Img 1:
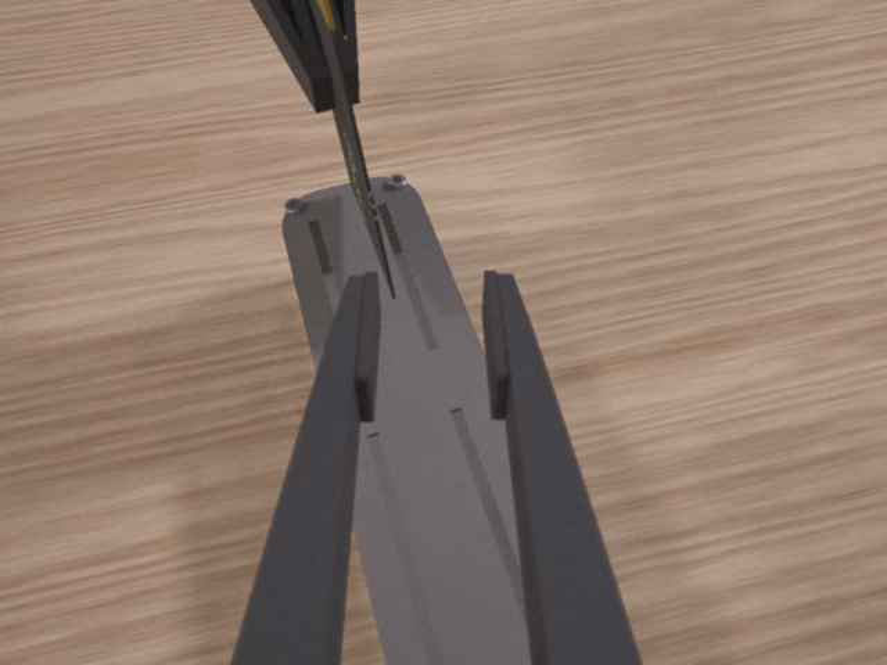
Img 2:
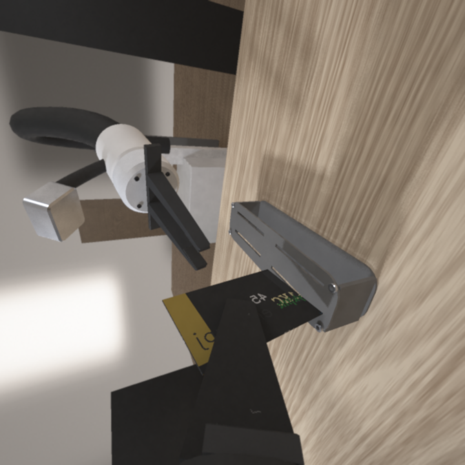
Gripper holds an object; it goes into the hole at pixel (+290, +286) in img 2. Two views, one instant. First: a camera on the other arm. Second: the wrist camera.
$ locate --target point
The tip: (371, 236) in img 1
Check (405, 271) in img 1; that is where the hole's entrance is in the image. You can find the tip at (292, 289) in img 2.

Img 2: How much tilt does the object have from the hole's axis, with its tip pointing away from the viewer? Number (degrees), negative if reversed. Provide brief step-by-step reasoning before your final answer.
If it were straight, the object would be seen about 55° from end-on
It's seen about 47° from end-on
Its rear end leans 55 - 47 = 8° toward the viewer, so its tip points away from the viewer
Final answer: 8
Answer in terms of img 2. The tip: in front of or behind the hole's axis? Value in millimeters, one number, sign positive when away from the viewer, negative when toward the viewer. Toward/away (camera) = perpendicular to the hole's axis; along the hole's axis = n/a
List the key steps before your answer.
Img 2: tip at (292, 289), hole at (290, 286)
Img 1: tip at (371, 236), hole at (405, 271)
Let g be the gap along the axis, d the offset away from img 2's camera, and s the offset downward in img 2
s ≈ 2.0 mm
In img 2 it looks -0.8 mm out along the axis: 0.82 g + 0.57 d = -0.8
In img 1 it looks 10.9 mm out along the axis: 0.62 g - 0.44 d + 0.65 s = 10.9
Solving: g = 7.2 mm, d = -11.7 mm
Final answer: -11.7
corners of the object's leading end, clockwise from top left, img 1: (351, 187), (354, 186), (395, 295), (391, 296)
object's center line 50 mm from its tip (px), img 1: (331, 72)
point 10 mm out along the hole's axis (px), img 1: (402, 249)
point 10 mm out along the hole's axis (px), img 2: (279, 289)
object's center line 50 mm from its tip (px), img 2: (235, 310)
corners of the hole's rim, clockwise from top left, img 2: (271, 265), (315, 310), (314, 313), (270, 268)
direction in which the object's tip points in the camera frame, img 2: [0.83, -0.14, 0.54]
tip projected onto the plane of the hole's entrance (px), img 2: (300, 287)
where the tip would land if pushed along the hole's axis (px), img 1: (374, 253)
